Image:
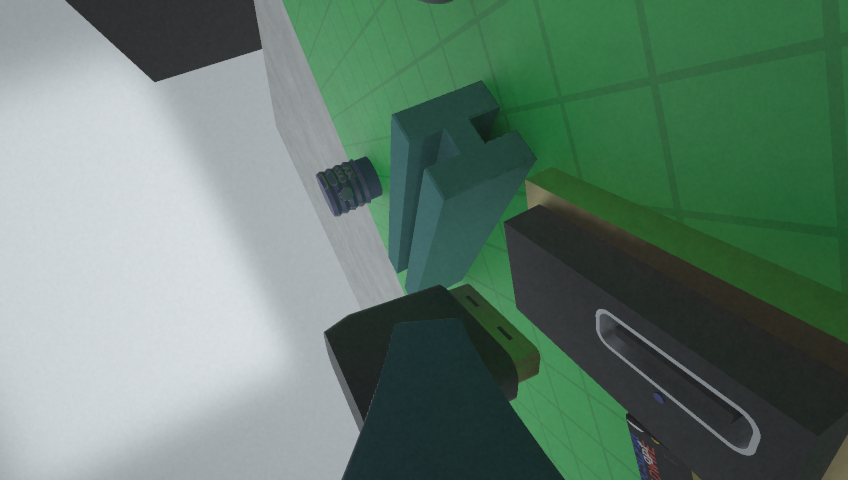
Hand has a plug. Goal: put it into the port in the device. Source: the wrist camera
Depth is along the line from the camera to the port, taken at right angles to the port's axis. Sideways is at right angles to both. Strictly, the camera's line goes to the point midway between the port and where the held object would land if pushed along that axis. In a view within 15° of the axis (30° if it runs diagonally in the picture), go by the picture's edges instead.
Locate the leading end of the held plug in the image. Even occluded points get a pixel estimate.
(499, 324)
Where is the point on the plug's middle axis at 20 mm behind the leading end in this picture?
(417, 357)
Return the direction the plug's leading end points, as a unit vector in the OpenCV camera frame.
[0.89, -0.25, 0.38]
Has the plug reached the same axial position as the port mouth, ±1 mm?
No
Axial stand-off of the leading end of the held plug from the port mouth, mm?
13.7 mm
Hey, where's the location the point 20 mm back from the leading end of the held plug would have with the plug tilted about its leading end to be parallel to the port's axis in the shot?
(419, 369)
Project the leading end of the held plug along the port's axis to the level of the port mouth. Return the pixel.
(549, 296)
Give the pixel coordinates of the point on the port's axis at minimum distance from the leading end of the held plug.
(600, 415)
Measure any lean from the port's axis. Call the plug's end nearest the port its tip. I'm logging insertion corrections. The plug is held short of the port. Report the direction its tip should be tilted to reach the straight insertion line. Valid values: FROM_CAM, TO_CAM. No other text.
TO_CAM
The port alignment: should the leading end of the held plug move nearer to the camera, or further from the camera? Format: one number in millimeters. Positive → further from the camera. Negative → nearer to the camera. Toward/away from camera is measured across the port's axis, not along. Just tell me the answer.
-19.5
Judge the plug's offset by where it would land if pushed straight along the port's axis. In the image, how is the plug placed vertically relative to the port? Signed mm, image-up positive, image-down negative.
+22.3 mm
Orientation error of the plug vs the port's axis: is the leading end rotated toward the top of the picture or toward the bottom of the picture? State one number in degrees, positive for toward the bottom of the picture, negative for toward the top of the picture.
5
